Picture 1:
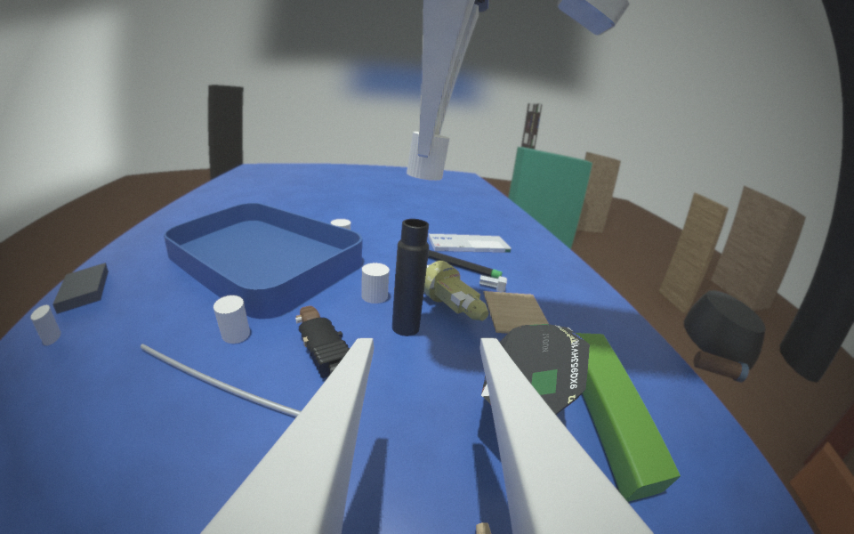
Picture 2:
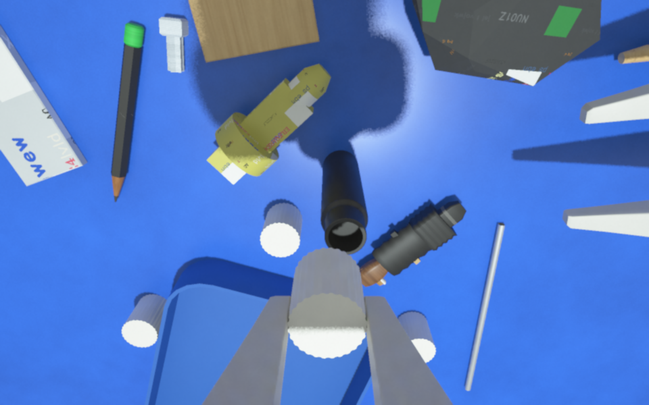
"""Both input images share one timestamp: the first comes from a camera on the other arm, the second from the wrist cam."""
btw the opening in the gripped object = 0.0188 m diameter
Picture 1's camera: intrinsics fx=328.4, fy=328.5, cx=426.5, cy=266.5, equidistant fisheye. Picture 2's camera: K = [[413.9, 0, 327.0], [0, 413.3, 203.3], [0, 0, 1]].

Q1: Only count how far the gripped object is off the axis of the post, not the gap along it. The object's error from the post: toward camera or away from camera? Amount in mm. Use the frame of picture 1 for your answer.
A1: Away from camera, 7.2 mm.

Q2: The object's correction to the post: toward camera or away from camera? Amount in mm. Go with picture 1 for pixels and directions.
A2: Toward camera, 7.2 mm.

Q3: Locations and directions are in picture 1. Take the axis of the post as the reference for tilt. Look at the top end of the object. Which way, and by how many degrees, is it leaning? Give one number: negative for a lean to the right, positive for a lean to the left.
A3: -3°

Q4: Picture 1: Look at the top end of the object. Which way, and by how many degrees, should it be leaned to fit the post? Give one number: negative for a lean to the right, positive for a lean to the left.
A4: +3°

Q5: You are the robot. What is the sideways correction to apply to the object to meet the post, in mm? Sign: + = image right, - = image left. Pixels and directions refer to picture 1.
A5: -2.5 mm

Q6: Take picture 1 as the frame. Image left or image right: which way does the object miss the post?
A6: Image right
